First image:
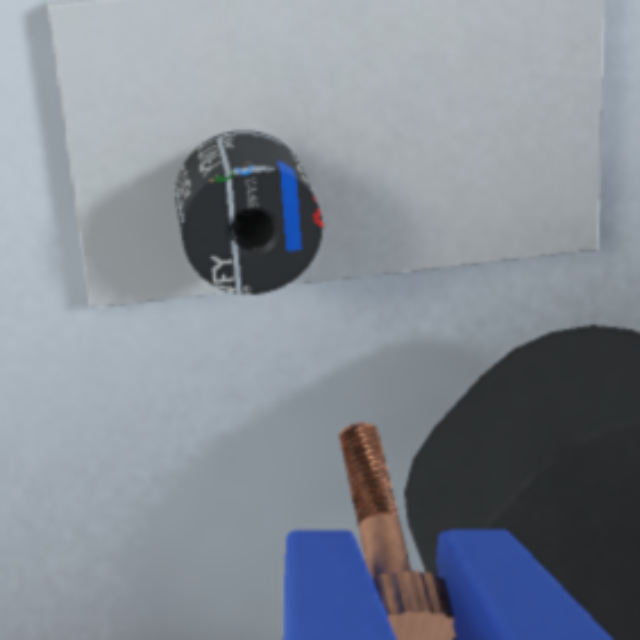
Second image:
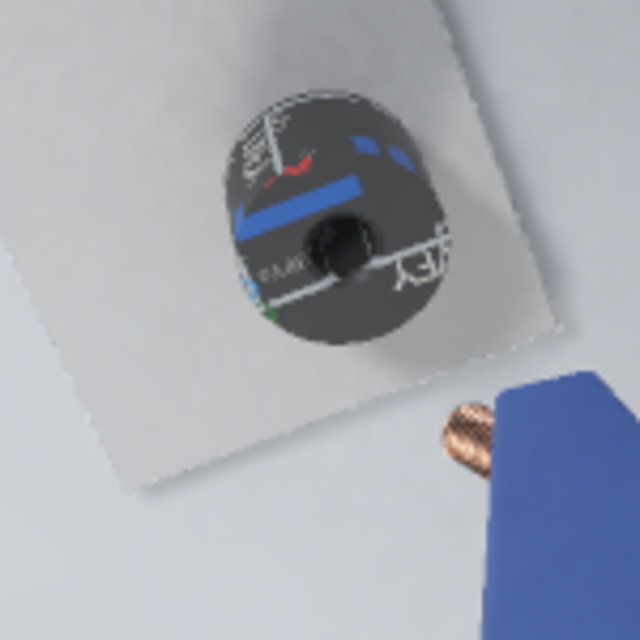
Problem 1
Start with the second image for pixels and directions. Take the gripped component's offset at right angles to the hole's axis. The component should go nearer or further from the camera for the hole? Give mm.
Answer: Further, 5.6 mm.
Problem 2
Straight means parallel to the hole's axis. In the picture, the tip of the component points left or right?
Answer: left
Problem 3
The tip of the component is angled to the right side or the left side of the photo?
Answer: It is angled to the left side.
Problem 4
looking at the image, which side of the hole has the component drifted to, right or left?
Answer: right
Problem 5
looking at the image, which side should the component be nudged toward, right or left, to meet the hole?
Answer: left
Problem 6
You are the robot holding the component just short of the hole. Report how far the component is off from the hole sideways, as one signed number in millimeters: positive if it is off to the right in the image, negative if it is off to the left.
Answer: +4.3 mm
